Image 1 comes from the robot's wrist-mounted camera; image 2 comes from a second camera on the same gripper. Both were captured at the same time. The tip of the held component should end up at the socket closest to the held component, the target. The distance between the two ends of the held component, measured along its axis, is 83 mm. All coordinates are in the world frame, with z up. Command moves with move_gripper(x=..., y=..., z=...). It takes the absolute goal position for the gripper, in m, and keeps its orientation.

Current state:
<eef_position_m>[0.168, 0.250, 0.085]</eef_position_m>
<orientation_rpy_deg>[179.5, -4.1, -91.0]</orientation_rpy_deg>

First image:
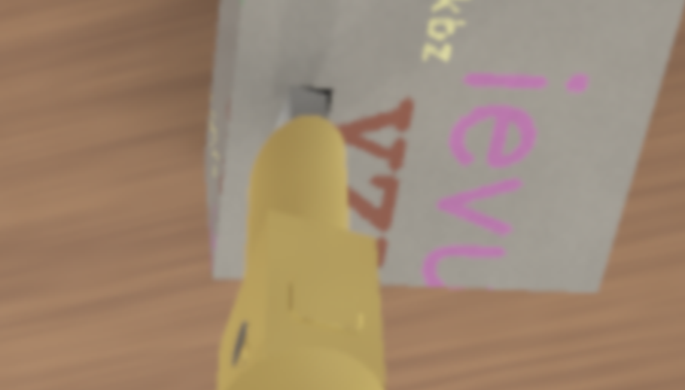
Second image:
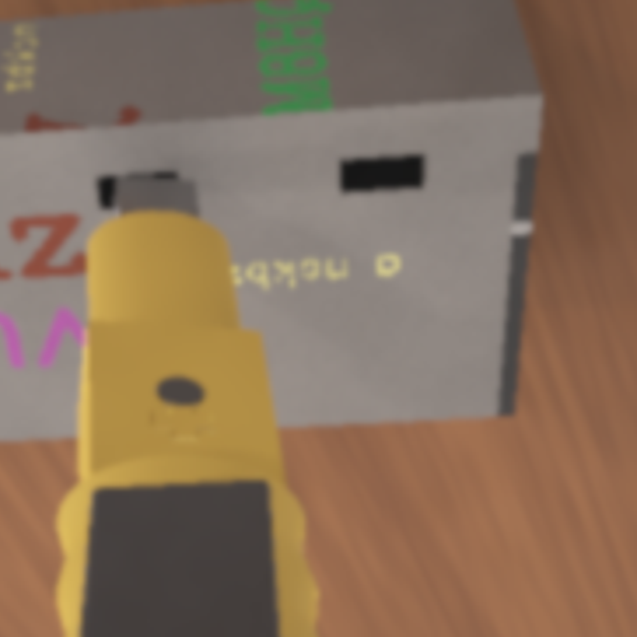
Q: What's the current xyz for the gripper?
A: [0.168, 0.250, 0.085]
